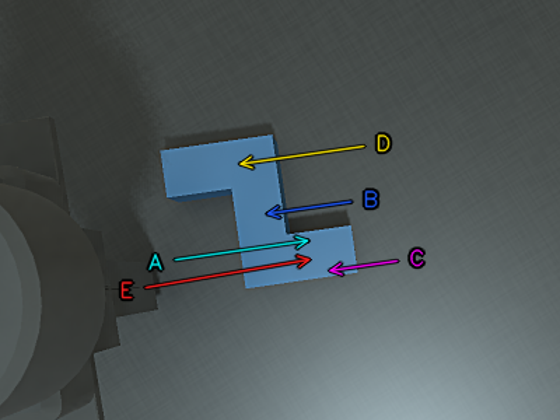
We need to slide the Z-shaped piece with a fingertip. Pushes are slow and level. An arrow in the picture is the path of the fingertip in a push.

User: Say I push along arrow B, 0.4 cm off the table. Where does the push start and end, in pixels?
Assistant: From (351, 201) to (267, 213)

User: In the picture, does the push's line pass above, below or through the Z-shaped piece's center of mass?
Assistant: Through it

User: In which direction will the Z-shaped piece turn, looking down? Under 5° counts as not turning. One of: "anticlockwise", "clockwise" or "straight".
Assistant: straight
